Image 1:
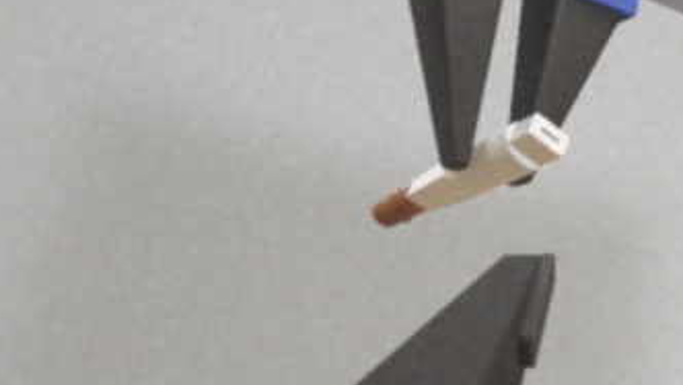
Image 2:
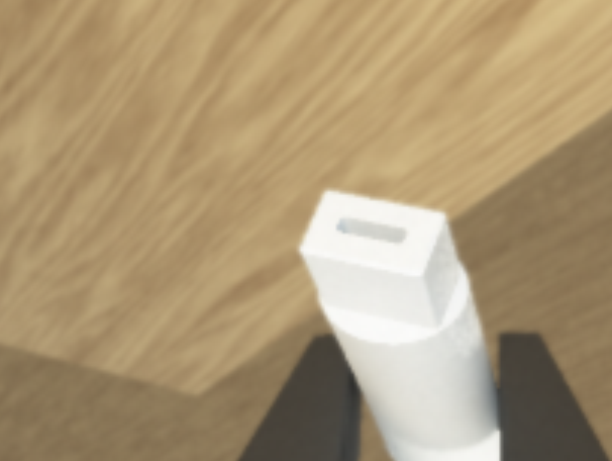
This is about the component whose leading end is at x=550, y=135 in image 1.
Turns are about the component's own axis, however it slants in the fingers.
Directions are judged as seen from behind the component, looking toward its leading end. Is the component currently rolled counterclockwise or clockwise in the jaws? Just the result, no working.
counterclockwise
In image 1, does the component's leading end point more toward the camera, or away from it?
toward
